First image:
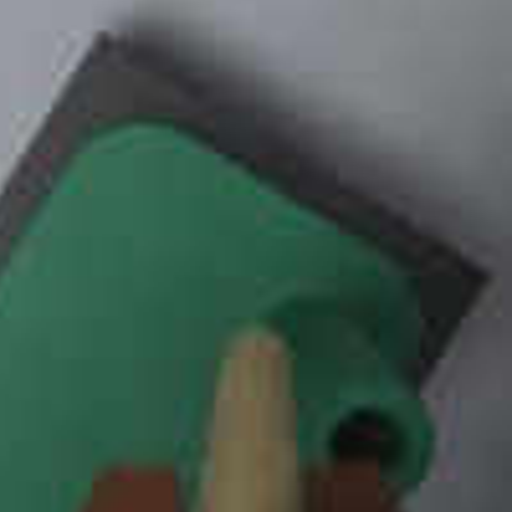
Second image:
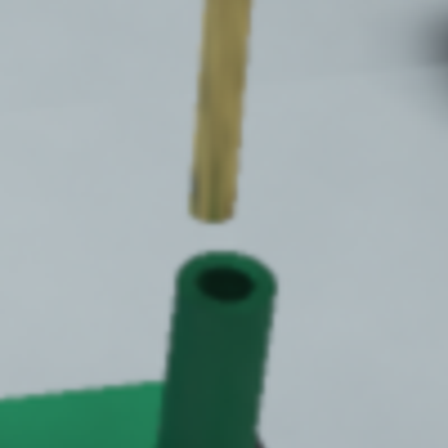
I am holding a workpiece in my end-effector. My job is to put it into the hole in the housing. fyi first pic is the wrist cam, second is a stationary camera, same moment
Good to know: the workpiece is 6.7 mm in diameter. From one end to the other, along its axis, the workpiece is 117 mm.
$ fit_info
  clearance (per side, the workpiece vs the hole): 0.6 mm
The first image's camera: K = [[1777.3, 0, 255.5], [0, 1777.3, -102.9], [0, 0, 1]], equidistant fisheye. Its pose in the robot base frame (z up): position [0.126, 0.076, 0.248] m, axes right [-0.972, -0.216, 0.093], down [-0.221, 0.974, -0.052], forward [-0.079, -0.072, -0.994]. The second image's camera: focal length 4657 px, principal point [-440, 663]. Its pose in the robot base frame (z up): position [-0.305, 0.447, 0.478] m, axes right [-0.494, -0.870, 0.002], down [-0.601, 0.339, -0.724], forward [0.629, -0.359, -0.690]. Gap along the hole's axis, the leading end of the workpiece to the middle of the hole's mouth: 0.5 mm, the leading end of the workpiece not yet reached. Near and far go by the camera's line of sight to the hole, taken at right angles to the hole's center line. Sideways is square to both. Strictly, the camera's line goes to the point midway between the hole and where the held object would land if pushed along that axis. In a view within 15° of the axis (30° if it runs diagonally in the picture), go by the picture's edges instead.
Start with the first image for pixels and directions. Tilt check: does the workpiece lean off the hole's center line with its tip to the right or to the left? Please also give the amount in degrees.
right, 3 deg
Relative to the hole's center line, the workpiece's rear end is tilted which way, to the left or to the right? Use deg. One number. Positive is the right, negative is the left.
-3
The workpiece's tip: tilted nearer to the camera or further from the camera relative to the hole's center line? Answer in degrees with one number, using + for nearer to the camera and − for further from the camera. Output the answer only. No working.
-6
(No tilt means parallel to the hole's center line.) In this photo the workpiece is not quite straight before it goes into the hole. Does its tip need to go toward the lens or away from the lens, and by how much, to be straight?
Toward the lens, 6°
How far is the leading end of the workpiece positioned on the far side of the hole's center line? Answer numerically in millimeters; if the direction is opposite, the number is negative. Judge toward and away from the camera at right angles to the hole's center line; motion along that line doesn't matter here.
-14
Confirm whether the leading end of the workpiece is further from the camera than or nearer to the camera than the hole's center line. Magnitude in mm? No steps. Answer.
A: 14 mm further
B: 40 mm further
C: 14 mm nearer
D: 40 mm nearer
C
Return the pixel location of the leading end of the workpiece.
[256, 359]
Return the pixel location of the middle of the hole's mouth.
[368, 446]
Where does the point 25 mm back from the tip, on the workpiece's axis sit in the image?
[254, 399]
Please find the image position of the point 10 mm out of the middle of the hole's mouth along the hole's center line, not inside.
[384, 471]
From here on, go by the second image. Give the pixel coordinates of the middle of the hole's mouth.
[226, 282]
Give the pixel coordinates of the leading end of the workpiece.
[211, 211]
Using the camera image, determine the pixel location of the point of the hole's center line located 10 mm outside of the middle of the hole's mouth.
[234, 225]
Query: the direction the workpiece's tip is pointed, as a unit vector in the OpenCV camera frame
[0.02, 0.80, 0.60]
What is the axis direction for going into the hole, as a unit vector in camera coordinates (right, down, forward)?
[0.00, 0.72, 0.69]
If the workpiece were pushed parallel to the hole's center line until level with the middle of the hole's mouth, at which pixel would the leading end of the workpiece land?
[211, 214]
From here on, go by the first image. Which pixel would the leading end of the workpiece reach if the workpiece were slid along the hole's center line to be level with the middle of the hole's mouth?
[256, 358]
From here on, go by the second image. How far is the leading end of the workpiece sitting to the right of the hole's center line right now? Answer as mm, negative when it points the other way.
-3
